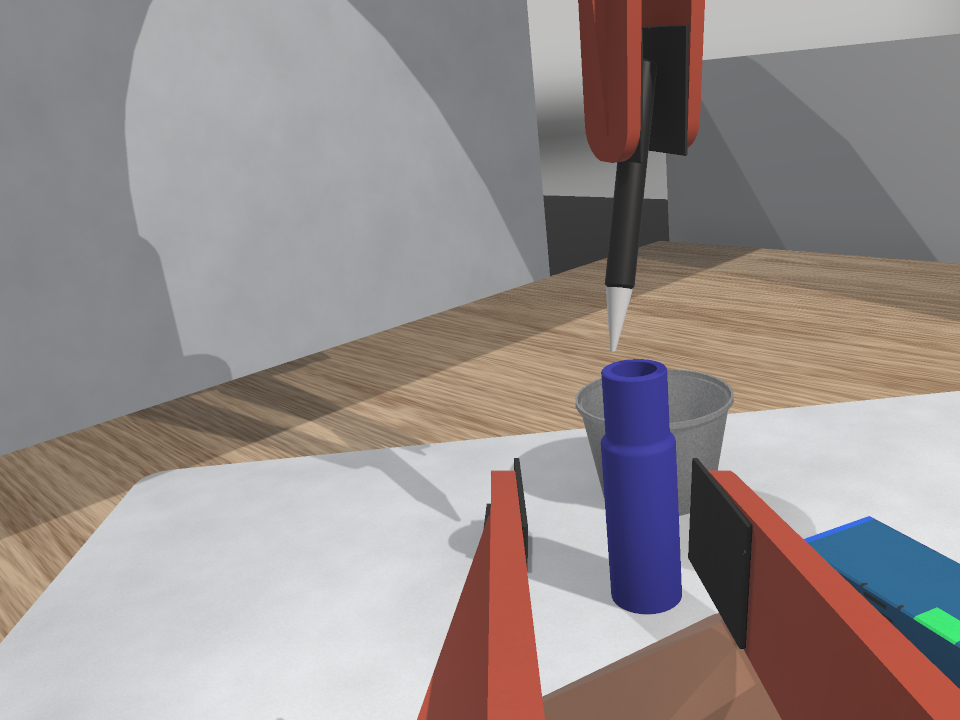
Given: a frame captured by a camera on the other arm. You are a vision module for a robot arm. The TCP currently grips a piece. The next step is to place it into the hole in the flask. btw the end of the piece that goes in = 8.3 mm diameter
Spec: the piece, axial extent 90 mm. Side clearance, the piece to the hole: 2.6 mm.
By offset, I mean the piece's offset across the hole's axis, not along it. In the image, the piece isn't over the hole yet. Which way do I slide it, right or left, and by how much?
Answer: Right, 6.0 mm
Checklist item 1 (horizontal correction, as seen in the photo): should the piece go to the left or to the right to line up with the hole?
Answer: Right
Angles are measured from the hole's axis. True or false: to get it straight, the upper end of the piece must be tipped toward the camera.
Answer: True
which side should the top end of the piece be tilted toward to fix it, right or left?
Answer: left
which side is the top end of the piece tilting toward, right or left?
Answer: right
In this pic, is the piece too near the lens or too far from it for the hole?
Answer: Too far
